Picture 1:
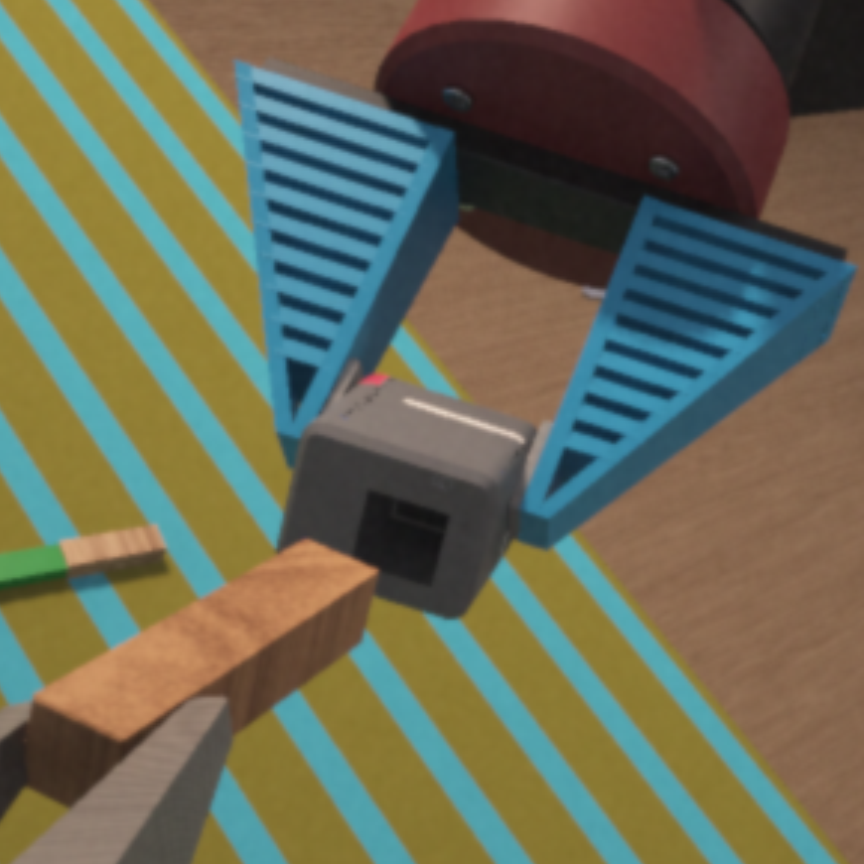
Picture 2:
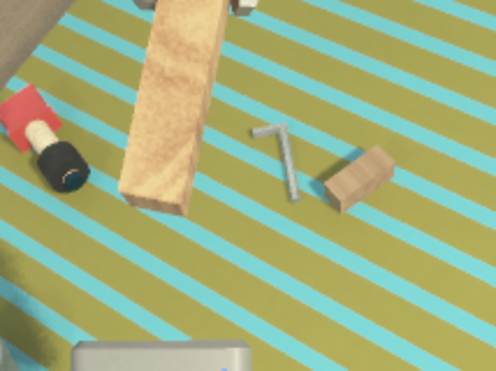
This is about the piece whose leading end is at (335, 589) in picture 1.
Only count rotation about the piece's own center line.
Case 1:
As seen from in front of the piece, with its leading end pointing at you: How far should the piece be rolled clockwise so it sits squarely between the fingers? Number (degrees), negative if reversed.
18

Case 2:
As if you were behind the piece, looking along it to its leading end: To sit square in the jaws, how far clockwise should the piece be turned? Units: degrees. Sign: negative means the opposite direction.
-18

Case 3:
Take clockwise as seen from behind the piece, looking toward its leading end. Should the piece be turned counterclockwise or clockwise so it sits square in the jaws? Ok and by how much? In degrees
18 degrees counterclockwise

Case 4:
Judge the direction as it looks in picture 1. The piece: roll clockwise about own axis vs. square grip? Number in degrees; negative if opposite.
18
